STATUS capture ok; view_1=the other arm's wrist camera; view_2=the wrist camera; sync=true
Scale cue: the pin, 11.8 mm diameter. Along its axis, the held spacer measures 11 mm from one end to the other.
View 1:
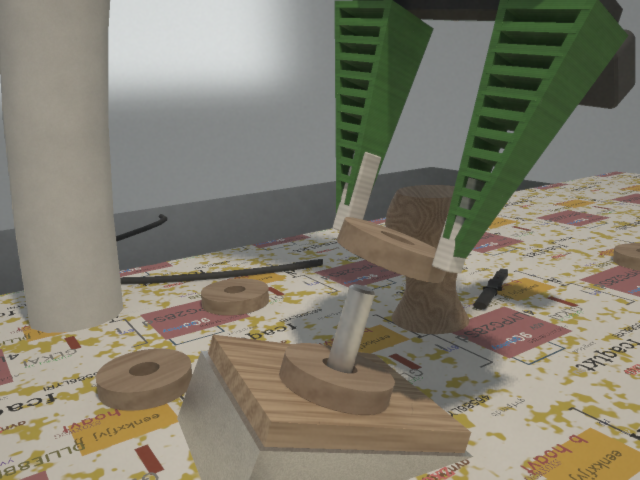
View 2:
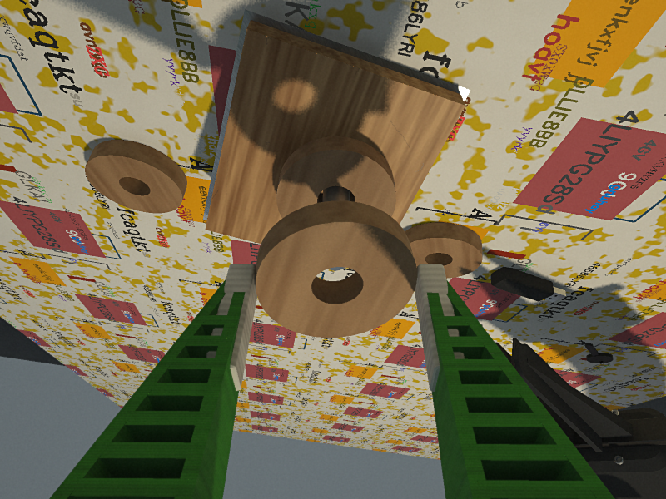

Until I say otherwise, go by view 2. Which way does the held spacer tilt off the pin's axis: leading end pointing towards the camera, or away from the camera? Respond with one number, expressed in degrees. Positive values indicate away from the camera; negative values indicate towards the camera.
1
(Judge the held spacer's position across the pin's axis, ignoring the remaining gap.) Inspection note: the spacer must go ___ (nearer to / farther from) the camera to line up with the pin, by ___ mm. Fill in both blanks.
Farther from, 12.4 mm
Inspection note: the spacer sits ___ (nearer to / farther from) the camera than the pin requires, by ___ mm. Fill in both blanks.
Nearer to, 12.4 mm
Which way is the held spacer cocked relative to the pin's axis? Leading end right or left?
Left
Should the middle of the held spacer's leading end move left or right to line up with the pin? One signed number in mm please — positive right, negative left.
0.2
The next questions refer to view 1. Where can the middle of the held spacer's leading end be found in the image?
(388, 259)
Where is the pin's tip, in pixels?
(362, 287)
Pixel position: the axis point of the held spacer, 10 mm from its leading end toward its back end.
(397, 239)
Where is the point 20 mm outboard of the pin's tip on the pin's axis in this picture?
(375, 244)
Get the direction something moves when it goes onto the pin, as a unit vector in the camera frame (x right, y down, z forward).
[-0.27, 0.96, 0.12]
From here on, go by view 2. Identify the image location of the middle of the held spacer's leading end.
(334, 263)
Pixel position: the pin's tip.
(335, 261)
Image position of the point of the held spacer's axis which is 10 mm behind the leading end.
(337, 284)
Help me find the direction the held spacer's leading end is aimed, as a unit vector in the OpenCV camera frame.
[-0.09, -0.66, 0.75]
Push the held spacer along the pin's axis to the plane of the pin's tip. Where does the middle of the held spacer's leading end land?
(335, 236)
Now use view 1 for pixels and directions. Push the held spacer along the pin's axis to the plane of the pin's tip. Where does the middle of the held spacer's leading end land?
(380, 288)
